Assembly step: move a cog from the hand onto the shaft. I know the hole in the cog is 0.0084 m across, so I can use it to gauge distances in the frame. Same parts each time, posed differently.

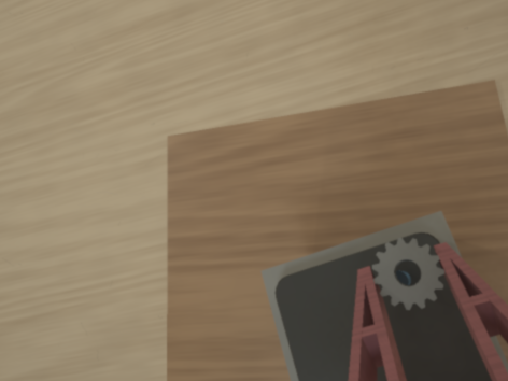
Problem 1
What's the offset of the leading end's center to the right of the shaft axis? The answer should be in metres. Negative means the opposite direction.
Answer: 0.0037
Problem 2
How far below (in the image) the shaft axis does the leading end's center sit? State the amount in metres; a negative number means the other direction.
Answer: -0.0028
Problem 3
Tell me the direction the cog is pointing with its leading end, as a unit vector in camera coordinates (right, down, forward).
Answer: [0.30, 0.27, 0.91]

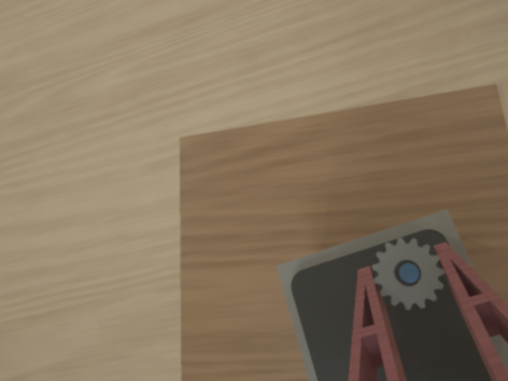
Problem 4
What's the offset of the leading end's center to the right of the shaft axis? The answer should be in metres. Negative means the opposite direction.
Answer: 0.0000
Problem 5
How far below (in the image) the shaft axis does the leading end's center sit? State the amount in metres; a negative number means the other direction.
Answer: 0.0000
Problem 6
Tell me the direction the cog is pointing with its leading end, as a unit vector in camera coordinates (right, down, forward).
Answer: [0.30, 0.27, 0.91]

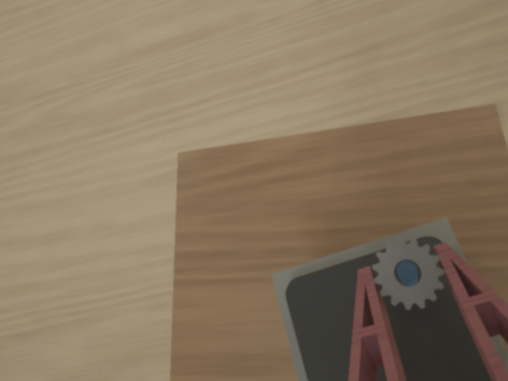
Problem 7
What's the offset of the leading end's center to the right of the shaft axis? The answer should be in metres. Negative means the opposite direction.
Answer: 0.0005
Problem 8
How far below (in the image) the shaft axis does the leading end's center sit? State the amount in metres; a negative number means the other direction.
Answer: 0.0014
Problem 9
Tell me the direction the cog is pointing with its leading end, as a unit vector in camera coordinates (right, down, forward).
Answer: [0.30, 0.27, 0.91]

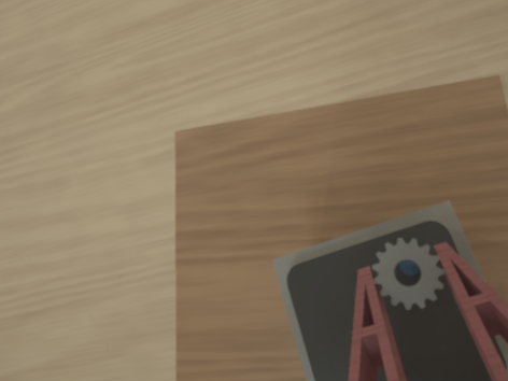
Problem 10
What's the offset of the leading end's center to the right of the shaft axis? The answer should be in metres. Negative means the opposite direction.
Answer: -0.0006
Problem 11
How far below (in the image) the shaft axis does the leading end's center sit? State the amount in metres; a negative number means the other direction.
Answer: 0.0028
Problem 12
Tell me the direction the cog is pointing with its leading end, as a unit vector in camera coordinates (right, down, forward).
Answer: [0.30, 0.27, 0.91]

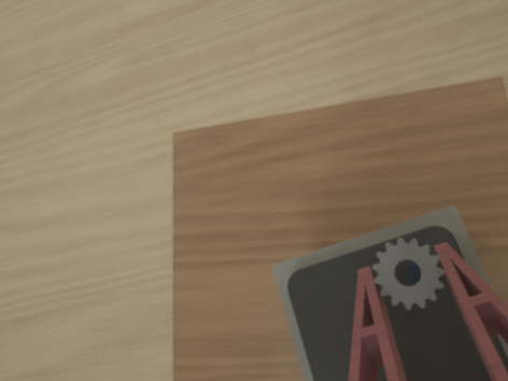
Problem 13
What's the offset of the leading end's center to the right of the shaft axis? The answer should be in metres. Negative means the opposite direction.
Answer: -0.0029
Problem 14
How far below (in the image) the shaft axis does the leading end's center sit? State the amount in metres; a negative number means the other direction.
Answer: 0.0002
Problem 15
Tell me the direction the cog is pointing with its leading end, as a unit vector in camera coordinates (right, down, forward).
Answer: [0.29, 0.28, 0.91]

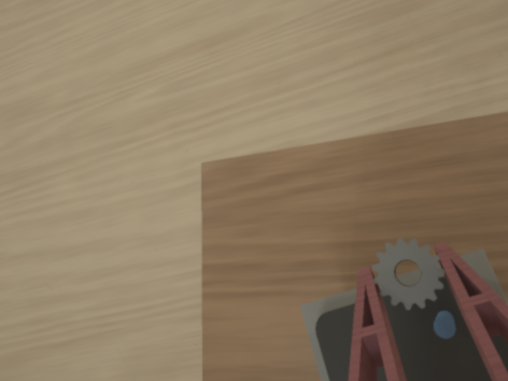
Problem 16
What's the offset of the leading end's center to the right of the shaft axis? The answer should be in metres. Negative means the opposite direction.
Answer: -0.0097
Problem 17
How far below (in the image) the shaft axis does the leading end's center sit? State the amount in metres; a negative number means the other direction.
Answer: -0.0180
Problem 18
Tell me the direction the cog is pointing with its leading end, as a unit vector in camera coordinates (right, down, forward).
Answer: [0.30, 0.27, 0.91]

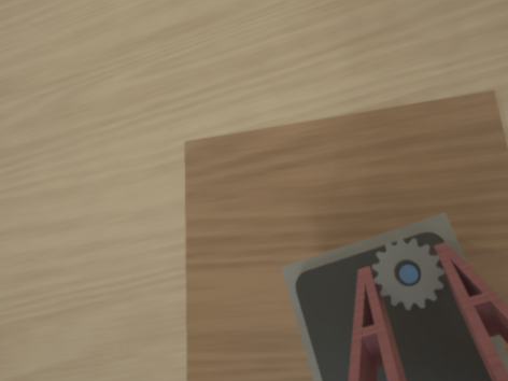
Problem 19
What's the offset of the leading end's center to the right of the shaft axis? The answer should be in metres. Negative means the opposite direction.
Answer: 0.0004
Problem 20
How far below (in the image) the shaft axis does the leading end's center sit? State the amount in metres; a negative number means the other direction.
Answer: -0.0003
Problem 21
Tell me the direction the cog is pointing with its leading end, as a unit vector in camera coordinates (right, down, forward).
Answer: [0.30, 0.28, 0.91]

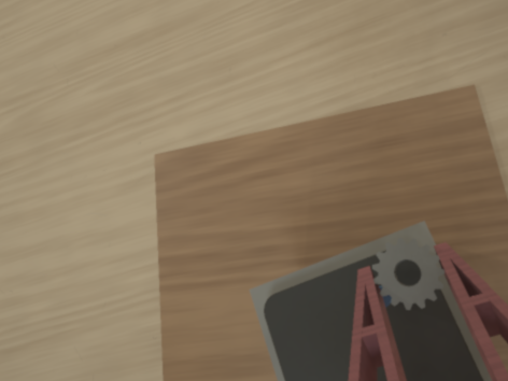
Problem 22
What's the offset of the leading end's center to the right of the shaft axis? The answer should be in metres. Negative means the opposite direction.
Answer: 0.0103
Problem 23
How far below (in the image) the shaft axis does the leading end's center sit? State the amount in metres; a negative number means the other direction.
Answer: -0.0084
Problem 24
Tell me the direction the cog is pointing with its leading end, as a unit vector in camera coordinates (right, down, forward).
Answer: [0.30, 0.27, 0.91]
